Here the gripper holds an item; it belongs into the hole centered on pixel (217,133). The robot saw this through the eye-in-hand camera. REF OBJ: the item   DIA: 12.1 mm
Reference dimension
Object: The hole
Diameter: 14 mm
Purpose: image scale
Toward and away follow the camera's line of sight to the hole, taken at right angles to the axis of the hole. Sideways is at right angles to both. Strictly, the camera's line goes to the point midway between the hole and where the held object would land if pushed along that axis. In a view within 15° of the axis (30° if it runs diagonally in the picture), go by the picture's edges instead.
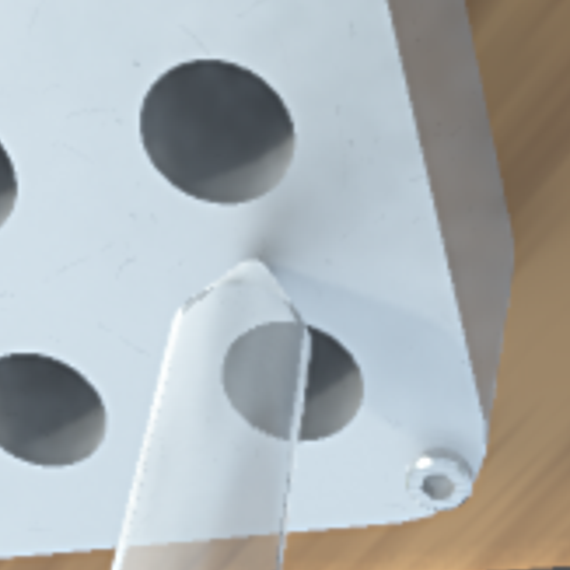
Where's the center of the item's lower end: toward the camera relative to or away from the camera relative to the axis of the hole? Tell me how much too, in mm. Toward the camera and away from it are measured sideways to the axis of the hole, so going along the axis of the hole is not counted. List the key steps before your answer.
Tip at (253, 274), hole at (217, 133)
Gap along the axis ≈ 1.5 mm
Pushed straight in, it lands at (256, 266)
Its miss has a component of 104.0 px away from the camera
Scale that way ≈ 9.51 px/mm
Offset = 104.0 / 9.51 = 10.9 mm
So: Away, 10.9 mm
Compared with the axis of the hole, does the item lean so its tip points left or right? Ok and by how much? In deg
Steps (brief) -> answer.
Tip at (253, 274)
30 mm back along its center line: (214, 484)
If it were straight, that would be at (174, 470)
The difference has a component of 41.4 px right
At about 12.92 px/mm, that's 41.4 / 12.92 = 3.2 mm
Its tail end leans asin(3.2 / 30) = 6° that way, so its tip points left
So: Left, 6°
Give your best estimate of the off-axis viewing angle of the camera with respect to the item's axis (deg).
34°
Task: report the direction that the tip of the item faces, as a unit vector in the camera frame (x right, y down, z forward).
[0.04, -0.61, 0.79]
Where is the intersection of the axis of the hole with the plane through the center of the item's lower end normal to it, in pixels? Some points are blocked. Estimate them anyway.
(213, 141)
